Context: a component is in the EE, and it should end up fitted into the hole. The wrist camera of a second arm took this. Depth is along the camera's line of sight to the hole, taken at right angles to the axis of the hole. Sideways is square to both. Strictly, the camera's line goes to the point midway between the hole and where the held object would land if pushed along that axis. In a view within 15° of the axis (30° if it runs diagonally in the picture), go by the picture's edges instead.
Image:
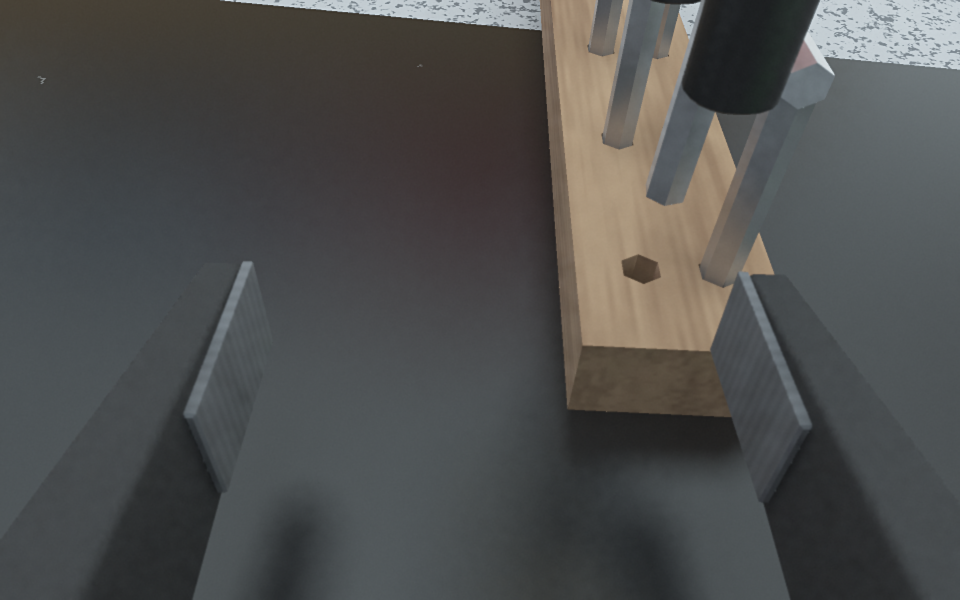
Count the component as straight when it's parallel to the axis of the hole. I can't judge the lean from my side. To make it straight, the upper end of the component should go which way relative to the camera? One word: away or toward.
toward

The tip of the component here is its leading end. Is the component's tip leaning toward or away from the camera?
It's leaning toward the camera.

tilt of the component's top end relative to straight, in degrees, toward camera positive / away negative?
-2°

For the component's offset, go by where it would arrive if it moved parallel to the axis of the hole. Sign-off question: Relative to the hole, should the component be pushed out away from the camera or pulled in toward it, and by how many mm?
In toward the camera, 2.3 mm

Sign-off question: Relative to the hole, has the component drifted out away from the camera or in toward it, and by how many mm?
Out away from the camera, 2.3 mm

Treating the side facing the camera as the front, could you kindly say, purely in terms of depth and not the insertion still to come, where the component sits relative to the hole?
Behind it

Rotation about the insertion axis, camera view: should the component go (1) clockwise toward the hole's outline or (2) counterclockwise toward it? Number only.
2
